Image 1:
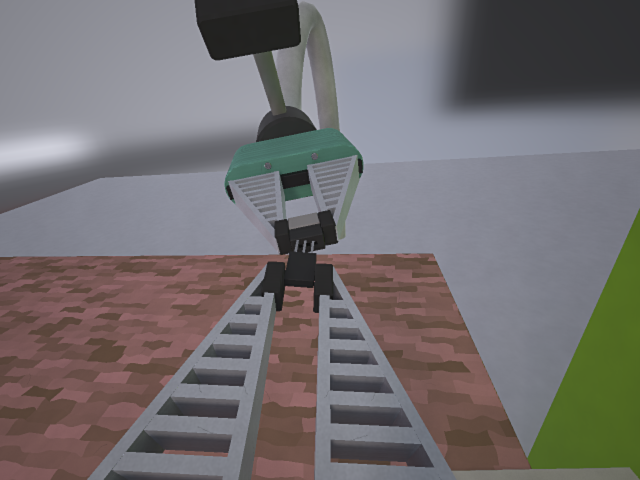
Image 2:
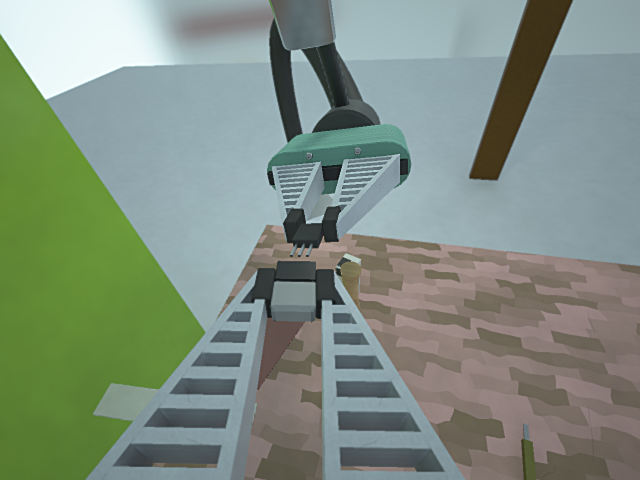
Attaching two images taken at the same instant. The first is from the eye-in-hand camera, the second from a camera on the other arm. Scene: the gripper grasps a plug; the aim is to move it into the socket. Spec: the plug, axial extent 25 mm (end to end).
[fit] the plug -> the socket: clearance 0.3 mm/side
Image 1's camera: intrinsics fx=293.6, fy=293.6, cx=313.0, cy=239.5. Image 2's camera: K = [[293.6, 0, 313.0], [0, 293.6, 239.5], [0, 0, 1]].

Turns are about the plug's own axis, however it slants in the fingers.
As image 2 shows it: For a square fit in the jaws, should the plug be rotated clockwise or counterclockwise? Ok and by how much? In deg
0°
